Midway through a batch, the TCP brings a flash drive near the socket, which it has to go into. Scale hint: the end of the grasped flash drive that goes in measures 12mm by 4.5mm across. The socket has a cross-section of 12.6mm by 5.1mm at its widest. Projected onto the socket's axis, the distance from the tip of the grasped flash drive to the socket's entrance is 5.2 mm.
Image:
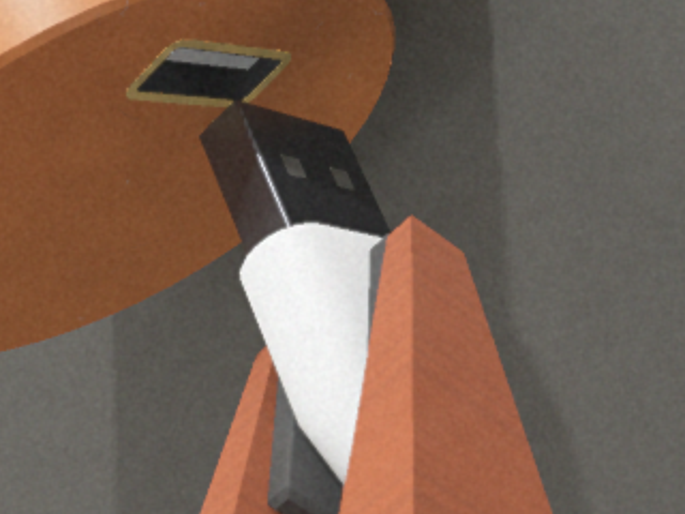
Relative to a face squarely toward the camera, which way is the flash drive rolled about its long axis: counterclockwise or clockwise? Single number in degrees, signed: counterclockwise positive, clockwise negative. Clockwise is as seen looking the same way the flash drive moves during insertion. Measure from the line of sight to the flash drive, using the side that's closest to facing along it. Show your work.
Across its tip, its midline runs from (253, 149) to (291, 113)
Square to the camera, that would run from (244, 143) to (299, 119)
So it's rolled about 34° counterclockwise
=> 34
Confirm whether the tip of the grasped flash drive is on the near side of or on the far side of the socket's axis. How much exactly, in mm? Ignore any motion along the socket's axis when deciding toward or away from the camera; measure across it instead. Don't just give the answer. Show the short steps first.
Tip at (272, 131), socket at (211, 74)
Gap along the axis ≈ 5.2 mm
Pushed straight in, it lands at (240, 78)
Its miss has a component of 17.4 px to the far side
Scale that way ≈ 5.91 px/mm
Offset = 17.4 / 5.91 = 2.9 mm
=> 2.9 mm to the far side
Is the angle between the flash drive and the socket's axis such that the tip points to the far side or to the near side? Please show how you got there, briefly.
If it were straight, the flash drive would be seen about 66° from end-on
It's seen about 57° from end-on
Its rear end leans 66 - 57 = 9° to the near side, so its tip points to the far side
=> far side
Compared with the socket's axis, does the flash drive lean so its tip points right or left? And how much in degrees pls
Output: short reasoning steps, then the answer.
Tip at (272, 131)
10 mm back along its center line: (318, 238)
If it were straight, that would be at (336, 238)
The difference has a component of 15.5 px left
At about 13.78 px/mm, that's 15.5 / 13.78 = 1.1 mm
Its rear end leans asin(1.1 / 10) = 6° that way, so its tip points right
=> 6° right
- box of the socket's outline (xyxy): [133, 45, 284, 101]
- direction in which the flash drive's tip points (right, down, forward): [-0.38, -0.77, 0.52]
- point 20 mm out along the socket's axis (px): (341, 293)
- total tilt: 11°
